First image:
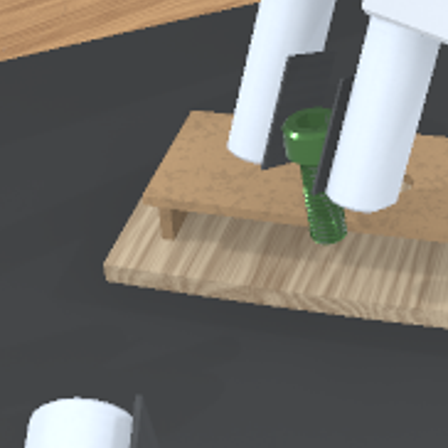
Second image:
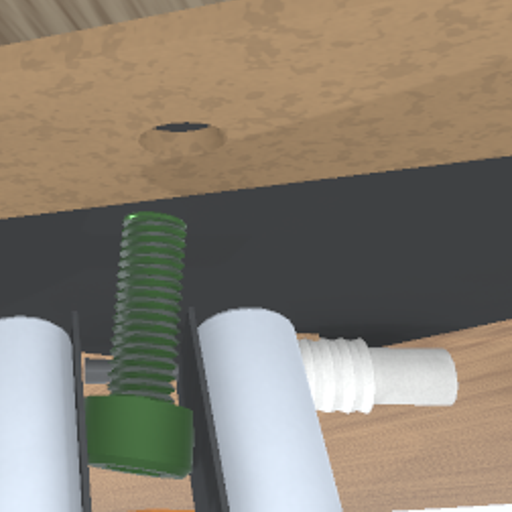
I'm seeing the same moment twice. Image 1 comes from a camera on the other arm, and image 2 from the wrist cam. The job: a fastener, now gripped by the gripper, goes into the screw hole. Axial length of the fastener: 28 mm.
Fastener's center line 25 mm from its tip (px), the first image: (314, 133)
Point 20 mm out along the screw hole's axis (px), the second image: (195, 347)
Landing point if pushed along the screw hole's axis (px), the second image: (154, 216)
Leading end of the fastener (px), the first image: (329, 234)
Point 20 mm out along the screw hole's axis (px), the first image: (395, 107)
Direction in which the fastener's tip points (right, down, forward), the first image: [0.10, 0.89, 0.44]
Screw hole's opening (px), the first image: (394, 181)
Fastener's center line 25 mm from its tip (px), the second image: (136, 441)
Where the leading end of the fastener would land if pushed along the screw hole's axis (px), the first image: (329, 236)
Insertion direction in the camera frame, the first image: [-0.01, 0.87, 0.49]
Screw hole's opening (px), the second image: (182, 139)

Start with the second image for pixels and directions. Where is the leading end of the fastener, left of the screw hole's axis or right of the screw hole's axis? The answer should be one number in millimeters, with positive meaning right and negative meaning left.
-3.5

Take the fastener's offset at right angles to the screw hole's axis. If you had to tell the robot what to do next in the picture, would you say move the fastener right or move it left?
I'd say move it right.
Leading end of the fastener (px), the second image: (154, 221)

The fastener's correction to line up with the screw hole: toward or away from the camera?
Toward

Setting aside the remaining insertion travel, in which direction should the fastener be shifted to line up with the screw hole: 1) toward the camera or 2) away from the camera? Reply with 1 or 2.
1

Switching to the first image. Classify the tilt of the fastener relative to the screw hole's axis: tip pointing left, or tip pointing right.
Right
